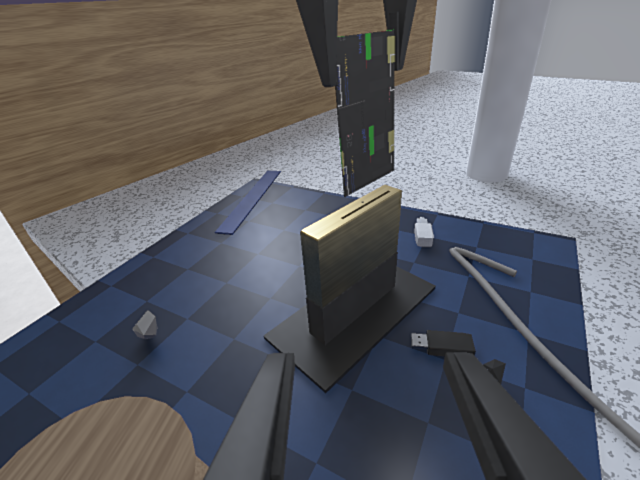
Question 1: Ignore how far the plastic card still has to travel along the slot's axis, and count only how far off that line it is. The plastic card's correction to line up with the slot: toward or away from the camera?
Away

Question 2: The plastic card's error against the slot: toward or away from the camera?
Toward

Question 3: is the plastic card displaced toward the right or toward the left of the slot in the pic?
toward the right

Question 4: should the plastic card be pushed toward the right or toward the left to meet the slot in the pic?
toward the left

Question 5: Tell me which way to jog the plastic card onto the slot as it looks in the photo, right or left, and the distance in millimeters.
Left, 2.4 millimeters

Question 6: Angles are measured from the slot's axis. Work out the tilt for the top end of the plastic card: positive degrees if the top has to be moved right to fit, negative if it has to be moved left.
+4°

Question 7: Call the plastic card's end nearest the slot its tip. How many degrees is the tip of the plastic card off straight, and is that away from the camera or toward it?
4°, toward the camera

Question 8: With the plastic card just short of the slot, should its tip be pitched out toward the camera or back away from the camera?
Back away from the camera

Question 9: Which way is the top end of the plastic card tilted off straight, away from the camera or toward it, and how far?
Away from the camera, 4 degrees
